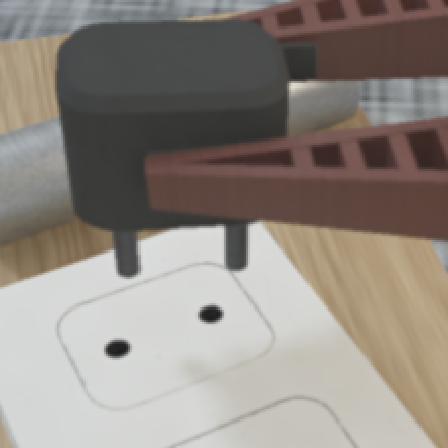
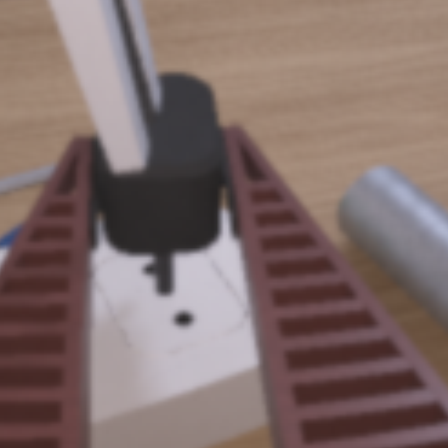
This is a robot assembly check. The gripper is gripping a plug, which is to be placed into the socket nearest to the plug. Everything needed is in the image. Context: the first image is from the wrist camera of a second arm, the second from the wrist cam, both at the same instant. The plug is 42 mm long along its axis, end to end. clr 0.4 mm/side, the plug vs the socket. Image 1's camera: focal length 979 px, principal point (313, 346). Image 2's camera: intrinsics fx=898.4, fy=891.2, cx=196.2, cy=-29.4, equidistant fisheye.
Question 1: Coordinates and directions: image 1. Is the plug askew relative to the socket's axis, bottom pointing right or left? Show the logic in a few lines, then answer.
Bottom at (183, 269)
30 mm back along its center line: (175, 123)
If it were straight, that would be at (166, 127)
The difference has a component of 9.9 px right
At about 6.49 px/mm, that's 9.9 / 6.49 = 1.5 mm
Its rear end leans asin(1.5 / 30) = 3° that way, so its bottom points left
So: left

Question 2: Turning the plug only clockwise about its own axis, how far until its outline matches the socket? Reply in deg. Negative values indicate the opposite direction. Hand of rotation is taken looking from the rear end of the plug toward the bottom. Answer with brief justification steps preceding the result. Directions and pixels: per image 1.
Across its bottom, its midline runs from (116, 273) to (248, 265)
Matched to the socket, that would run from (121, 288) to (242, 250)
So it's rolled about 20° clockwise
So: -20

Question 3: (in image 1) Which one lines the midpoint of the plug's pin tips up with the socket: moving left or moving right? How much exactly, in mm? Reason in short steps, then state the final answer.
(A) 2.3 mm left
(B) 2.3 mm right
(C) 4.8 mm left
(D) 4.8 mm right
Bottom at (183, 269), socket at (165, 331)
Gap along the axis ≈ 16.0 mm
Pushed straight in, it lands at (190, 330)
Its miss has a component of 25.5 px right
Scale that way ≈ 5.33 px/mm
Offset = 25.5 / 5.33 = 4.8 mm
So: C

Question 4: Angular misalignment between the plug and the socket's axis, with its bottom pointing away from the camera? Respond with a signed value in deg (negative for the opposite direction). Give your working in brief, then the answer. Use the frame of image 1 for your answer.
Bottom at (183, 269)
30 mm back along its center line: (175, 123)
If it were straight, that would be at (166, 127)
The difference has a component of 2.9 px away from the camera
At about 3.78 px/mm, that's 2.9 / 3.78 = 0.8 mm
Its rear end leans asin(0.8 / 30) = 2° that way, so its bottom points toward the camera
So: -2

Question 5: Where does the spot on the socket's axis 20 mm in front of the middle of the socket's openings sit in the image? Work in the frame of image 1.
(153, 252)

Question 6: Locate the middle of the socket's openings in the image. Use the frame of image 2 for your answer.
(167, 293)

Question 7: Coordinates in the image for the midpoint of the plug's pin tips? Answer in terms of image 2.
(162, 260)

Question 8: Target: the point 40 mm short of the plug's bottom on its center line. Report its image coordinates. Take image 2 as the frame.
(157, 122)

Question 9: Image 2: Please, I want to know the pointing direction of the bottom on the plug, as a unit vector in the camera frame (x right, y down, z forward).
[0.00, 0.88, 0.47]

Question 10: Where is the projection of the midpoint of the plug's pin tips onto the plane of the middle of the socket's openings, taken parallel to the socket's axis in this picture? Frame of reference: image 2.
(166, 307)

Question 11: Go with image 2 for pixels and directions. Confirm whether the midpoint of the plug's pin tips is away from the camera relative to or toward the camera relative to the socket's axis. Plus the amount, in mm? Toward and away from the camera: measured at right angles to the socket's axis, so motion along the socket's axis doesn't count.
toward, 4.8 mm

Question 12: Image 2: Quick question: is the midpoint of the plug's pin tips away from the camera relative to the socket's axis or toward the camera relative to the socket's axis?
toward
